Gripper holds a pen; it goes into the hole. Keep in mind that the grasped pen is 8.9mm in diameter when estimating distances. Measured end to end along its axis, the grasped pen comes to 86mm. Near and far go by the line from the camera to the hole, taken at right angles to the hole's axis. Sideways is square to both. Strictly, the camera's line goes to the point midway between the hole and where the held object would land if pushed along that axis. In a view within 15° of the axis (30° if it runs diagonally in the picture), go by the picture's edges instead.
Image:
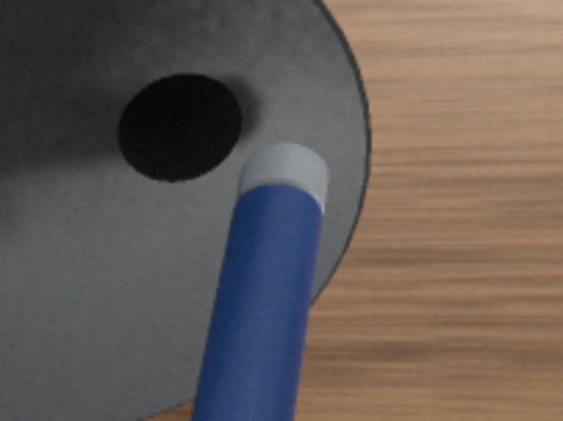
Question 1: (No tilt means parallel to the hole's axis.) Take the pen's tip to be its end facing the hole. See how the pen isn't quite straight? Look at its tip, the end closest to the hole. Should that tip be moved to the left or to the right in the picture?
Left

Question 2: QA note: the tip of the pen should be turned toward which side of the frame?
Left

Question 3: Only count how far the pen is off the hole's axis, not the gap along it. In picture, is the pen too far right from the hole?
Yes

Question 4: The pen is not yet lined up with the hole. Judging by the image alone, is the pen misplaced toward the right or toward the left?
Toward the right

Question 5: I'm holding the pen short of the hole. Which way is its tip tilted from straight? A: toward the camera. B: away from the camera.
A

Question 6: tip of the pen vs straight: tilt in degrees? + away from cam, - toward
-2°

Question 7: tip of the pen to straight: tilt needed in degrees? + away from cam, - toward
+2°
